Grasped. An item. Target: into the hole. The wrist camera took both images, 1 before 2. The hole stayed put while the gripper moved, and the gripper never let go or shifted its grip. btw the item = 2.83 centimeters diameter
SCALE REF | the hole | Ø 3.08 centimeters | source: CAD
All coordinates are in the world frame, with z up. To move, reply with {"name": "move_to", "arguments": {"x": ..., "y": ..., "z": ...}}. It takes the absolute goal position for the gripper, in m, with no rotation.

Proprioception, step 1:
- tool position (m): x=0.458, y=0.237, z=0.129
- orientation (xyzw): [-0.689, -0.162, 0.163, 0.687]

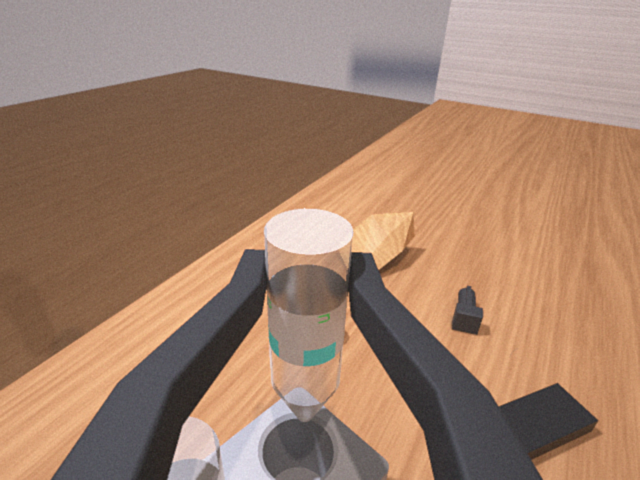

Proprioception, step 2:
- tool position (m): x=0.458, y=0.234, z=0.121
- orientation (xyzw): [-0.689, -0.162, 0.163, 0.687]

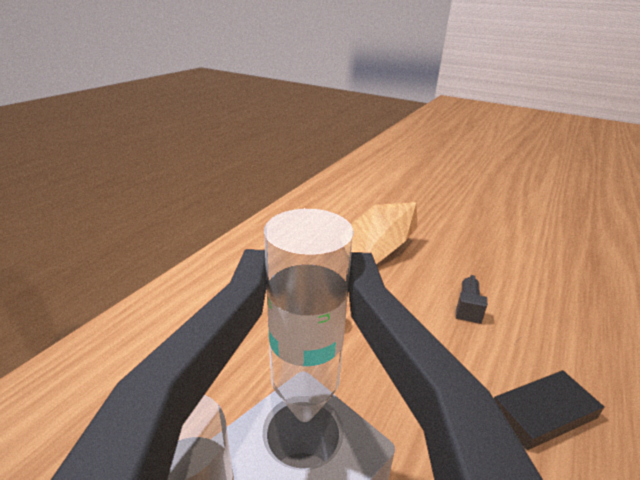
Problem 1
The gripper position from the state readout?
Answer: x=0.458, y=0.234, z=0.121

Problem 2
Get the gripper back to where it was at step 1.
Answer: {"name": "move_to", "arguments": {"x": 0.458, "y": 0.237, "z": 0.129}}

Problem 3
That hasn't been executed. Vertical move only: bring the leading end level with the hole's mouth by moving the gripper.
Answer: {"name": "move_to", "arguments": {"x": 0.458, "y": 0.234, "z": 0.121}}
